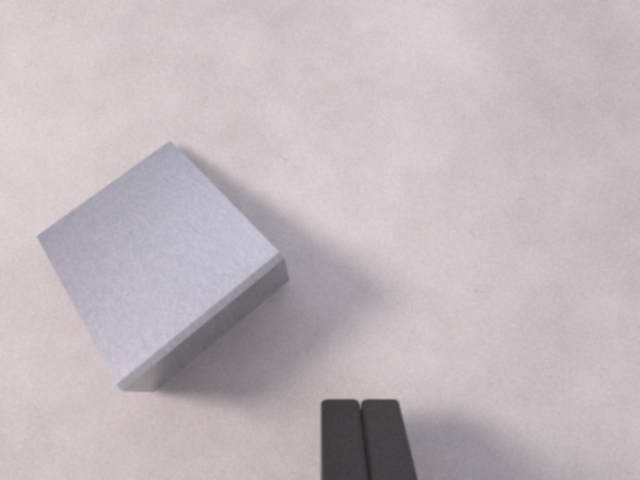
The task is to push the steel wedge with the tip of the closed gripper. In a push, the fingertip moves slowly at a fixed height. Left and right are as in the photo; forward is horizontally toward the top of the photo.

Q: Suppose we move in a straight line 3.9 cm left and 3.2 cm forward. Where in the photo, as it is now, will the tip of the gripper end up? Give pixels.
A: [205, 299]

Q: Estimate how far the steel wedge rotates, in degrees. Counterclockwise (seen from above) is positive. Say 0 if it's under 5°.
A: 0
